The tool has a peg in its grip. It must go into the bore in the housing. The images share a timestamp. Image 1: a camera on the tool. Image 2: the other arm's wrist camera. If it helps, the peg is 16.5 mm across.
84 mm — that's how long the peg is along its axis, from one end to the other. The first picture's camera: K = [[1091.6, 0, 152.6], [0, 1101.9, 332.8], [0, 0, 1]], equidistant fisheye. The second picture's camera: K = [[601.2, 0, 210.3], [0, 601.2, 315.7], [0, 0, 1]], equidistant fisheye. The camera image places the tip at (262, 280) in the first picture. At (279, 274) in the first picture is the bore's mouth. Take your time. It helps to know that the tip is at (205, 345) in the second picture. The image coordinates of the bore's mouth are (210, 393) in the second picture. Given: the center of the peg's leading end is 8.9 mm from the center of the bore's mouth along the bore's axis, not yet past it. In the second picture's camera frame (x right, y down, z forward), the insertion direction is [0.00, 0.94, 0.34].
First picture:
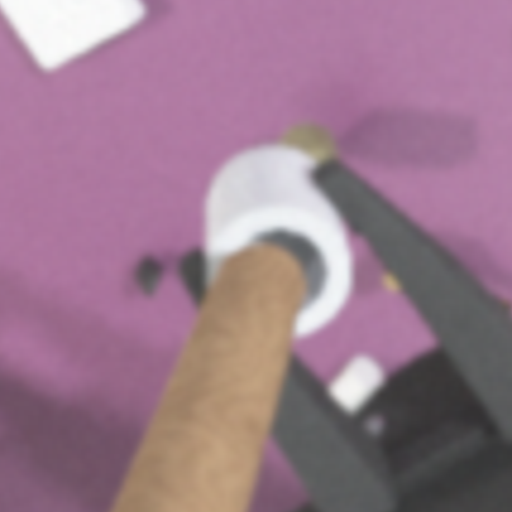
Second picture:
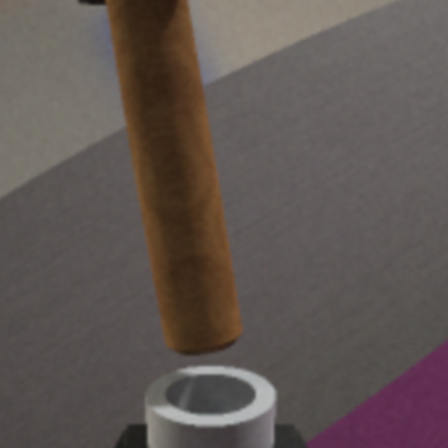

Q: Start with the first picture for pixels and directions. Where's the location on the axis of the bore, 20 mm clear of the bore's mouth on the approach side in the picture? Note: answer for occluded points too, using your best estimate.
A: (284, 325)
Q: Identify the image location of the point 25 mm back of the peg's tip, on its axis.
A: (238, 350)
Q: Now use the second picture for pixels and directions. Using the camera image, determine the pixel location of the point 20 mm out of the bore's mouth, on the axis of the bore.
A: (210, 303)
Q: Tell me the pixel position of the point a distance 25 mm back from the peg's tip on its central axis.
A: (185, 229)
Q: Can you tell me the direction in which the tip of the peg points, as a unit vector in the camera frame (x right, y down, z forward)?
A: [0.16, 0.96, 0.23]
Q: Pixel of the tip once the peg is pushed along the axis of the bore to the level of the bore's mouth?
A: (205, 383)
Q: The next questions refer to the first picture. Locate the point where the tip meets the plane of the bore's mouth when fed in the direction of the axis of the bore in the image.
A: (260, 259)
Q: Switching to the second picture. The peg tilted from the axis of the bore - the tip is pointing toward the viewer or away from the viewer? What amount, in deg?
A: 6 degrees toward
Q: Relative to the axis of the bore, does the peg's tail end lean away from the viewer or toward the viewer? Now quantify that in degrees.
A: 6 degrees away
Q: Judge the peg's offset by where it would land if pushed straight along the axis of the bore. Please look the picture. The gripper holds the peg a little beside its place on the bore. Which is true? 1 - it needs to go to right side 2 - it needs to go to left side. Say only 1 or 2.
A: 1
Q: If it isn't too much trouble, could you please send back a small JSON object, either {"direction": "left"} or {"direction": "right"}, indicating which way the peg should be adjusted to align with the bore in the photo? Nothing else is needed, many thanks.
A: {"direction": "right"}
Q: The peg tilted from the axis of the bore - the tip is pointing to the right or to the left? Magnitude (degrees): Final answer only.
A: 9 degrees right
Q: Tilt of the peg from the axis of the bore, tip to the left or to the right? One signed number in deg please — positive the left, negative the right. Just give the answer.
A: -9
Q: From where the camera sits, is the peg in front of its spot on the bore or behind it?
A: behind
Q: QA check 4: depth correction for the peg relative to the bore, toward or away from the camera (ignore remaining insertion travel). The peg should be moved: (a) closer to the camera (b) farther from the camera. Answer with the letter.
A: a
